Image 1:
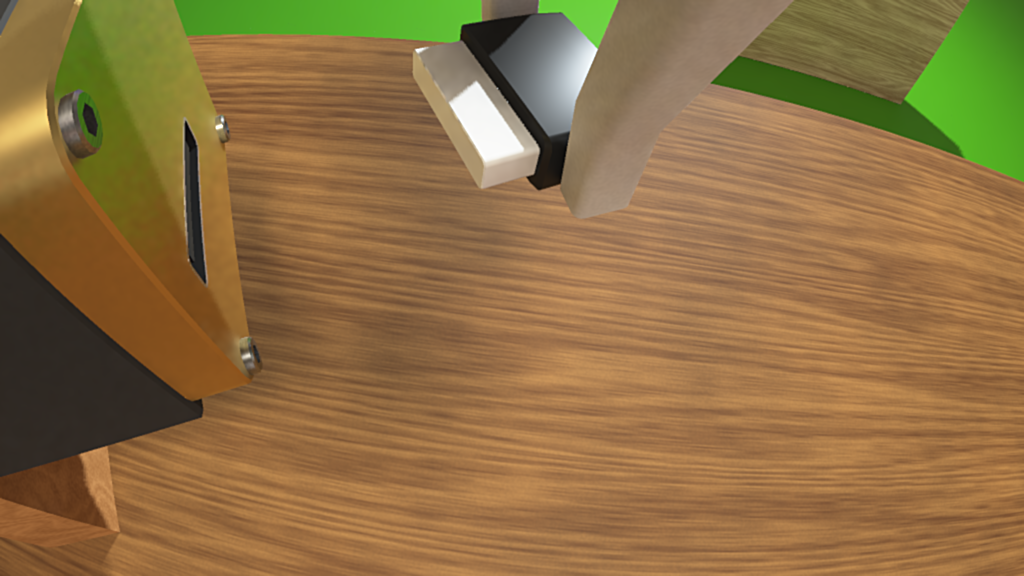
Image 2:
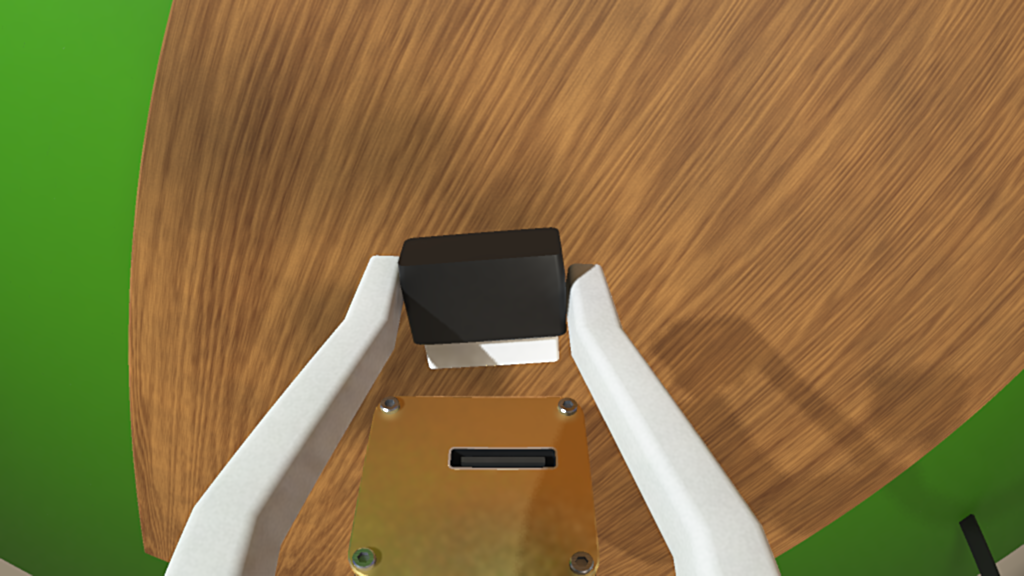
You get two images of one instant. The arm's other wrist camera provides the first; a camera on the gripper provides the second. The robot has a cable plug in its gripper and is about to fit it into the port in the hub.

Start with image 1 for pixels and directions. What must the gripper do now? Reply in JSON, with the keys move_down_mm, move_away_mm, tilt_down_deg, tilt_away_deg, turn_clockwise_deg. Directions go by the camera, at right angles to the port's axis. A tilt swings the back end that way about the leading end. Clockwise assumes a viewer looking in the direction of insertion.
{"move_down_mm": 1.4, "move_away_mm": -1.5, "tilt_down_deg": 1, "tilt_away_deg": -6, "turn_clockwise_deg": 0}
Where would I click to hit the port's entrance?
(192,195)
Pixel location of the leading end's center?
(444,113)
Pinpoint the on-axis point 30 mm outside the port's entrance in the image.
(359,143)
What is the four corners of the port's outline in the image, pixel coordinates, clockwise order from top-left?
(184,117), (197,144), (207,287), (188,262)
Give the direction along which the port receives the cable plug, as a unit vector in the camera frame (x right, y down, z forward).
[-0.93, 0.29, -0.24]
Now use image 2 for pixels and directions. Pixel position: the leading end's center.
(493,356)
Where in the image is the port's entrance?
(503,458)
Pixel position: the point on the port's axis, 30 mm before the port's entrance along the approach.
(502,396)
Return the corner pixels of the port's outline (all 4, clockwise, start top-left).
(451,448), (555,448), (556,467), (449,467)
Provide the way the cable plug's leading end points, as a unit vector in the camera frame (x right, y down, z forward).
[0.08, 0.82, 0.57]
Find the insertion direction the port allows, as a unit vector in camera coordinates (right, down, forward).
[-0.01, 0.78, 0.62]
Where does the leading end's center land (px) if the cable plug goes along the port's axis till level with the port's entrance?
(496,458)
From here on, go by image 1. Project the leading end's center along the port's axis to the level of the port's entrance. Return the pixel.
(192,186)
